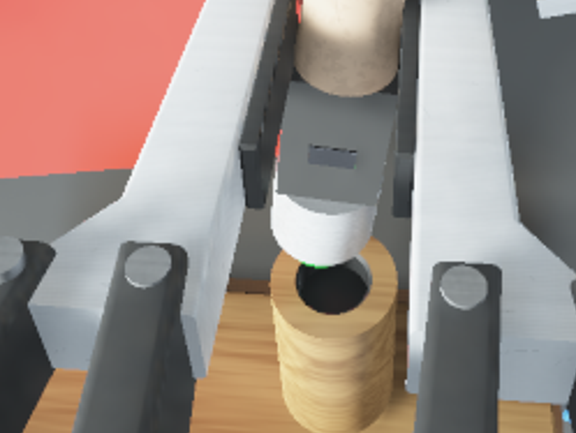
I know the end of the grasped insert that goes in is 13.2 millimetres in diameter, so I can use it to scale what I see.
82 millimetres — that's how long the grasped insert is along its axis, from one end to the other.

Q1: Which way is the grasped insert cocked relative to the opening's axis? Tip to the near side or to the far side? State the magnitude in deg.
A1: 0.6° to the far side
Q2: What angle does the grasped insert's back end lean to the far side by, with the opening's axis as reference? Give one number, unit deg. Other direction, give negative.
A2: -0.6
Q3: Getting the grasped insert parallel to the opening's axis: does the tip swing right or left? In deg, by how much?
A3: 6.6° right
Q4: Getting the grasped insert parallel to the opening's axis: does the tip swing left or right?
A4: right
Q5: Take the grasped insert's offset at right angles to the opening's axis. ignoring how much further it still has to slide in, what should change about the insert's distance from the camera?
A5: make it closer
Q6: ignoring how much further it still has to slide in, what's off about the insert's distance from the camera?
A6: it's too far
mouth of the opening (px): (333, 279)
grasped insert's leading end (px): (319, 238)
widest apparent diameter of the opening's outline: 70 px
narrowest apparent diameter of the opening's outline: 62 px
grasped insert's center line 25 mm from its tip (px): (331, 155)
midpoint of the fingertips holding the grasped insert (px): (350, 10)
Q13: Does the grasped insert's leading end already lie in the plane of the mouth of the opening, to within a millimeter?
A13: no
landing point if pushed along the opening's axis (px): (320, 255)
